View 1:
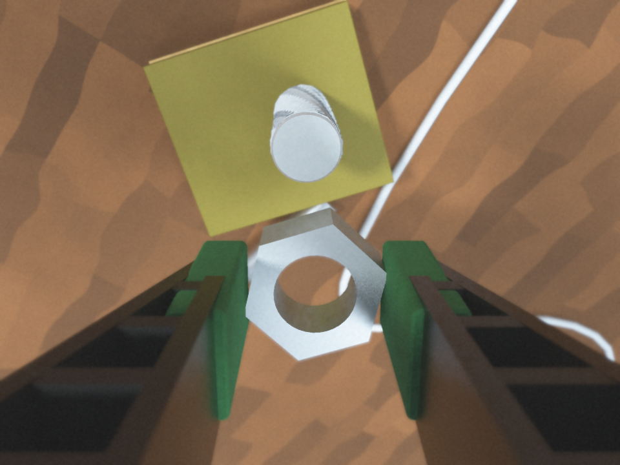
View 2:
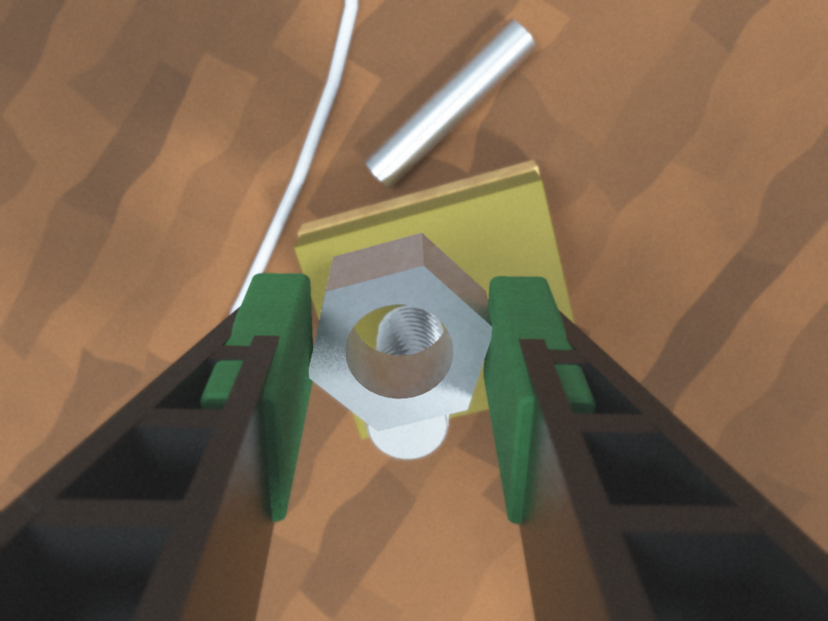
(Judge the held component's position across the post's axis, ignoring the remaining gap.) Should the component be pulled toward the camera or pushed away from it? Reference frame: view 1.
pulled
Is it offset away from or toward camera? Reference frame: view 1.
Away
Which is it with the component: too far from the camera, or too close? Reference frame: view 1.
Too far from the camera, 25.5 mm.
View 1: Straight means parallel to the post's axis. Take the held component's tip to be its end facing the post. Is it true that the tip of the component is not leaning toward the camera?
Yes
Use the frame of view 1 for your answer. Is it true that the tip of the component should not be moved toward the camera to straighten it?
No
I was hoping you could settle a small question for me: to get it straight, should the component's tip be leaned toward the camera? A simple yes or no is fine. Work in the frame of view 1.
Yes
